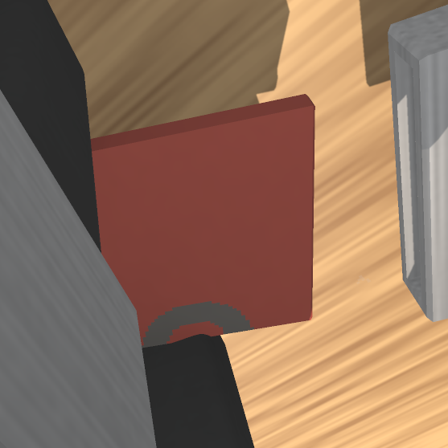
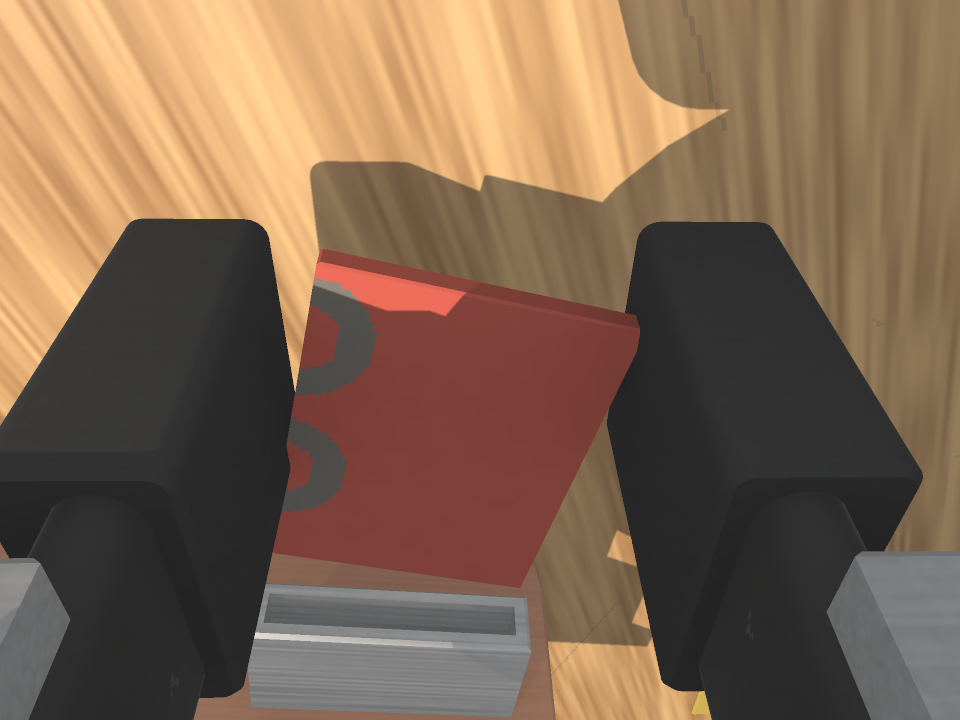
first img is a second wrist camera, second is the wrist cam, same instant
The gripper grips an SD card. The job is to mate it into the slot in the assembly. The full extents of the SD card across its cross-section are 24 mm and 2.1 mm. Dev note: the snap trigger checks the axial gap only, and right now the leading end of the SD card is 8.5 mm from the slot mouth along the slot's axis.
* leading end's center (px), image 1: (310, 219)
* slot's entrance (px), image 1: (409, 190)
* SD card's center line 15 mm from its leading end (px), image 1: (146, 249)
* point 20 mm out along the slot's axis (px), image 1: (187, 255)
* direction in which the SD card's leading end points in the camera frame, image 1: [0.97, -0.18, -0.13]
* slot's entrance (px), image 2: (392, 614)
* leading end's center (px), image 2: (398, 562)
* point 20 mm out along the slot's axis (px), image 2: (406, 481)
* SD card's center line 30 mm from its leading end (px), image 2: (480, 312)
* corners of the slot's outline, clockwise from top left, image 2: (269, 593), (514, 606), (516, 635), (263, 622)
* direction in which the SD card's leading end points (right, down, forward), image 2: [-0.26, 0.76, 0.60]
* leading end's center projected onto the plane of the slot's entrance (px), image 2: (392, 614)
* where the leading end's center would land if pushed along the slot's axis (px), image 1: (409, 190)
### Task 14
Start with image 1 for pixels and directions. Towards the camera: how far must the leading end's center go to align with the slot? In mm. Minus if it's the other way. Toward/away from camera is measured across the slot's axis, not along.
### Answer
0.0
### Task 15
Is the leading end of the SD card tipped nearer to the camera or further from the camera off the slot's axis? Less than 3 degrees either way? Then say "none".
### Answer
further
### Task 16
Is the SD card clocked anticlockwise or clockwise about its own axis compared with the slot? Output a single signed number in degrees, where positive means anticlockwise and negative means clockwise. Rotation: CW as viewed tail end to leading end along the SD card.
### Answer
0
